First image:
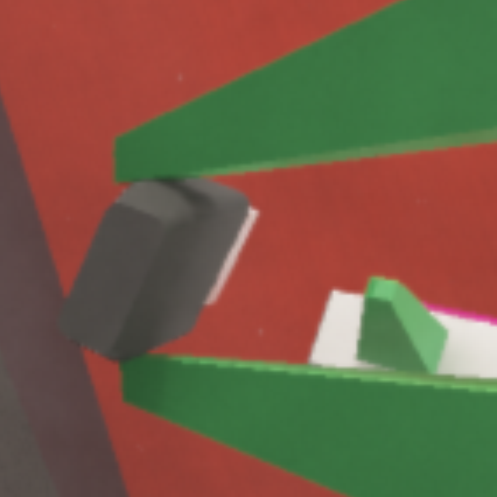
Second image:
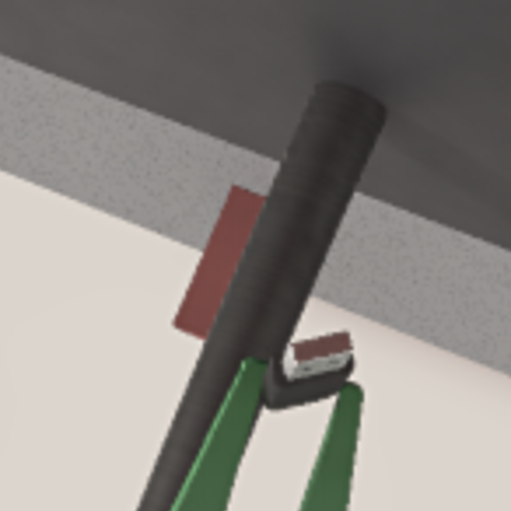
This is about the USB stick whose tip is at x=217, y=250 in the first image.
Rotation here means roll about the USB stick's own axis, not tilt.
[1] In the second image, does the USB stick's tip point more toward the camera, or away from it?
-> Toward
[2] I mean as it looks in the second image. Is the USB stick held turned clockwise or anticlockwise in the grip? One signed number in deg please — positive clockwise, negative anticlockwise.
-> -26
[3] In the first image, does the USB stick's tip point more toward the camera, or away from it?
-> Away
